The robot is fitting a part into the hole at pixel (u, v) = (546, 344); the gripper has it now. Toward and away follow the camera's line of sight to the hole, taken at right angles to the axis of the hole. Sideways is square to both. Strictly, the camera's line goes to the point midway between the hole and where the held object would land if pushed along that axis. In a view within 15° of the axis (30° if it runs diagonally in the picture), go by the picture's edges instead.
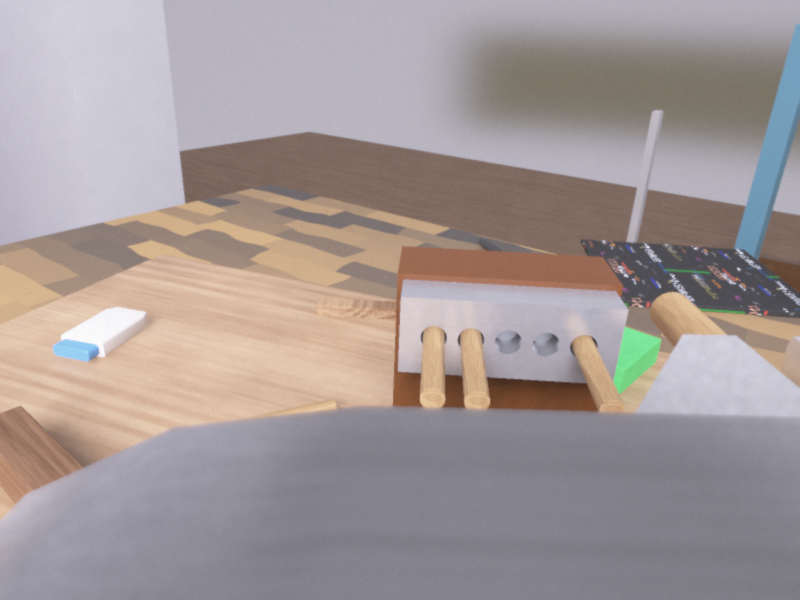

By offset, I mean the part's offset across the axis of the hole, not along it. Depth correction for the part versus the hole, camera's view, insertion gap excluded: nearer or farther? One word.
farther

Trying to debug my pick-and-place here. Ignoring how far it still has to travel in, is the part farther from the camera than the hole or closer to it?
Closer

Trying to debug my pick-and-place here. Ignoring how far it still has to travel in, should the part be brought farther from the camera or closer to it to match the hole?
Farther

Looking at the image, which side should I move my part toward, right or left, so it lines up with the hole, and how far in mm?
Left, 28.0 mm

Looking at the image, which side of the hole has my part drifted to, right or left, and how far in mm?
Right, 28.0 mm

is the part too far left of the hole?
no
